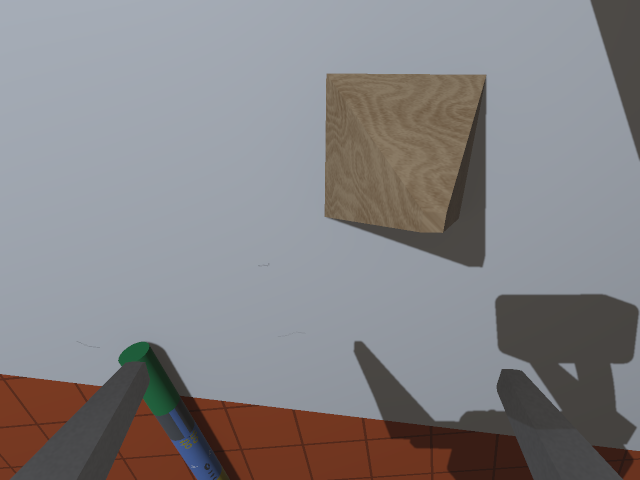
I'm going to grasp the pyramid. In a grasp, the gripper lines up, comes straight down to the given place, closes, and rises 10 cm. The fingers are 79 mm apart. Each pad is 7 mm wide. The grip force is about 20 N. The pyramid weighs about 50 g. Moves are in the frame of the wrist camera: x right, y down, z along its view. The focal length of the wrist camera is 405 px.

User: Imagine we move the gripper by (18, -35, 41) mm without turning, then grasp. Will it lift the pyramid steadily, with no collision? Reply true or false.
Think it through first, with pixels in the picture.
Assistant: Open fingertips: (255, 222) and (499, 226)
Their height above the table: 44 mm
Way in: clear.
The fingers overlap it by 10 mm from their tips.
Width at the pads: 21 mm
Once gripped, the pads press on it about 25° from head-on.
Weight: about 50 g
Center of mass: (405, 166), 9 mm horizontally from the middle of where it's gripped
The pads can hold that.
Answer: true

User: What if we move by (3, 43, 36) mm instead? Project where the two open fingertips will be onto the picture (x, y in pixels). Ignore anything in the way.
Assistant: (205, 470) and (456, 476)

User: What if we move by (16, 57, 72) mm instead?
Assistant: (264, 453) and (460, 457)

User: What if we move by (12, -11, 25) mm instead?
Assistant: (227, 303) and (503, 308)

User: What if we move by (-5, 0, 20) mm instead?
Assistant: (158, 347) and (446, 352)

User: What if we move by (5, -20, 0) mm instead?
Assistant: (168, 283) and (520, 289)

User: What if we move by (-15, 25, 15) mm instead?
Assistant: (116, 446) and (417, 453)
